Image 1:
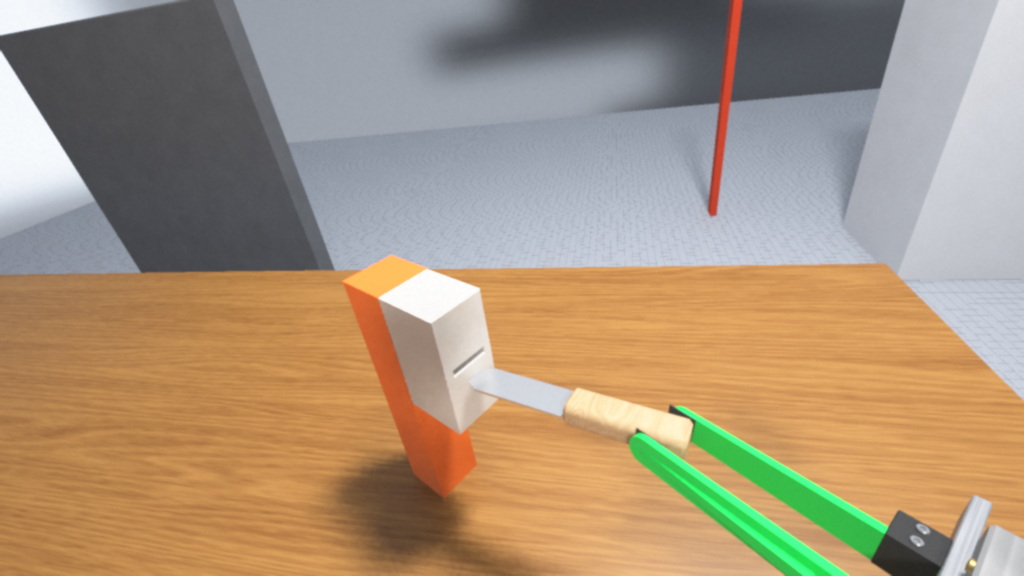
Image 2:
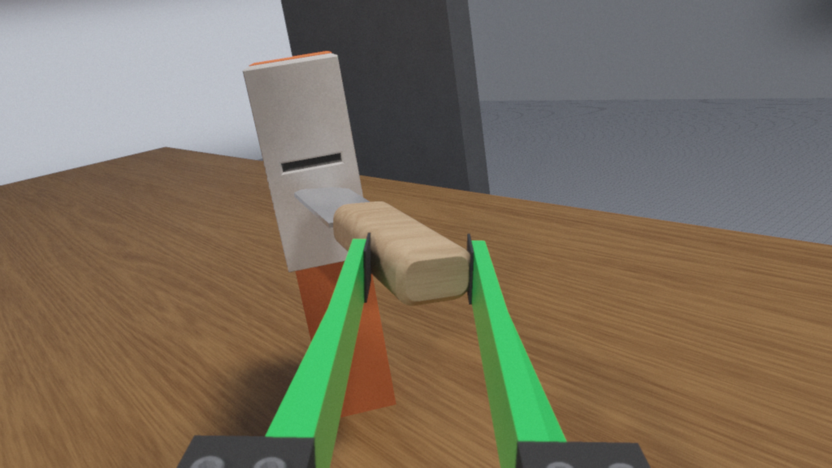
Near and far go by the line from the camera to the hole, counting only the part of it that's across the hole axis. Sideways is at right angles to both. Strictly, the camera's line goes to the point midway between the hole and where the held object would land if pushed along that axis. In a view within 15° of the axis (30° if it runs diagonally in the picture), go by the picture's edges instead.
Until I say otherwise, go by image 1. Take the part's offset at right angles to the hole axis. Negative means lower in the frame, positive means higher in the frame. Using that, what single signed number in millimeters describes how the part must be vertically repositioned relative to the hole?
+6.7 mm
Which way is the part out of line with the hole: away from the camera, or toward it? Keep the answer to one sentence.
It is out of line away from the camera.
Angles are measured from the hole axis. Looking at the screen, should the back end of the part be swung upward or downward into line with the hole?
downward
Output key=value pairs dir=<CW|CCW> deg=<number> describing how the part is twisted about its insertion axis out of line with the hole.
dir=CW deg=9.2
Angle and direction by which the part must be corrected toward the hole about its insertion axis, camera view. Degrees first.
9.2° counterclockwise
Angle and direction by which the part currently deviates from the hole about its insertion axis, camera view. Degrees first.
9.2° clockwise
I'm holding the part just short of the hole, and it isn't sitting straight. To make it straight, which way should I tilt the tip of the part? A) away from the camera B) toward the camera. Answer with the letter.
A
